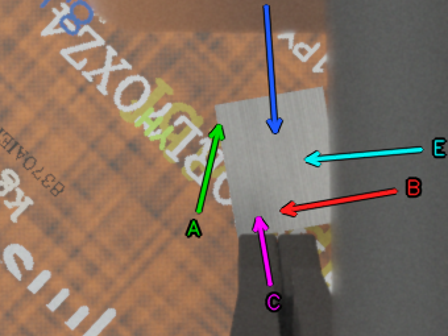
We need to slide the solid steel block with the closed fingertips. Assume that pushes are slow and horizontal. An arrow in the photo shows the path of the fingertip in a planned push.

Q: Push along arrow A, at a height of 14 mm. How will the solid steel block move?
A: It slides, and turns clockwise by about 10° (seen from above).
